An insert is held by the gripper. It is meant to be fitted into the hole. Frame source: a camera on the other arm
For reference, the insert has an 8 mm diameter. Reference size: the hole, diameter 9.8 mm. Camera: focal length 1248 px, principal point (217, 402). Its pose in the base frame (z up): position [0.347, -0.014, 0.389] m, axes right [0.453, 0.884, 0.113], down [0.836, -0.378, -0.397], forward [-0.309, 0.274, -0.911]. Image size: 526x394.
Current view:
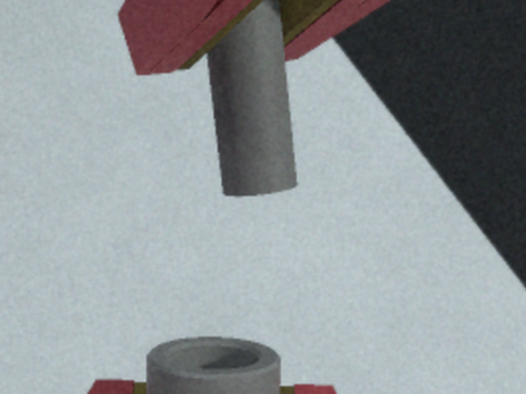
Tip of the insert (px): (260, 189)
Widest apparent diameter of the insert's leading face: 74 px
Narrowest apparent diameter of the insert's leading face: 12 px
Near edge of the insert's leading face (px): (260, 195)
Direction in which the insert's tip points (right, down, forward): [0.12, 0.94, 0.31]
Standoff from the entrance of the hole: 17.3 mm
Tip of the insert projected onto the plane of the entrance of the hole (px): (255, 345)
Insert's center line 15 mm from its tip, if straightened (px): (264, 42)

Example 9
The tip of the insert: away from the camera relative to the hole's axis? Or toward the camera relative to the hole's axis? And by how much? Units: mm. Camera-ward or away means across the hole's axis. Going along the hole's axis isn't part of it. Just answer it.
Away, 3.9 mm

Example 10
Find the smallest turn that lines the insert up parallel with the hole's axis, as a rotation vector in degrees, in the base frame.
[-4, 4, -6]

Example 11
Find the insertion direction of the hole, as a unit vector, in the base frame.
[0.68, -0.28, -0.68]

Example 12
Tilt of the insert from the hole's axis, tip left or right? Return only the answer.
Right

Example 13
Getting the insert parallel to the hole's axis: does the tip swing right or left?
Left

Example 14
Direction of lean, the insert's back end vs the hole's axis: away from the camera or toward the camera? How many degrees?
Away, 1 degree
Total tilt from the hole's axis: 8 degrees
